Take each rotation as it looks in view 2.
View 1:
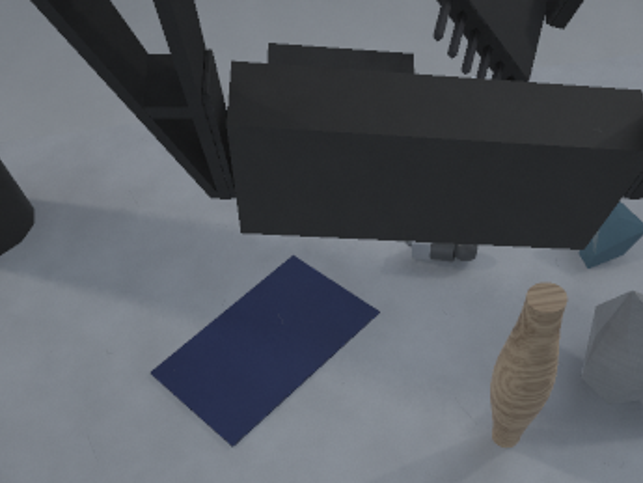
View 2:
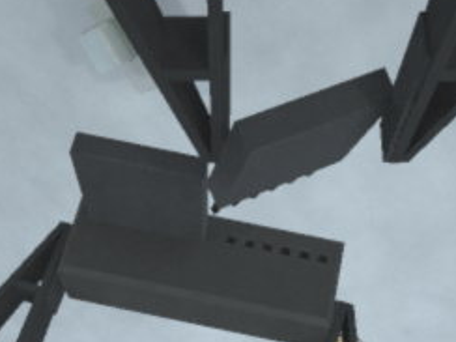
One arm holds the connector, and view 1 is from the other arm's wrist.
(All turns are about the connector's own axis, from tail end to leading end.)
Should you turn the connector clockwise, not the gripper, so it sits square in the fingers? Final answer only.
yes

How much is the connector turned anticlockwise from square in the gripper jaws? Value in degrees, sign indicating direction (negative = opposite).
+26
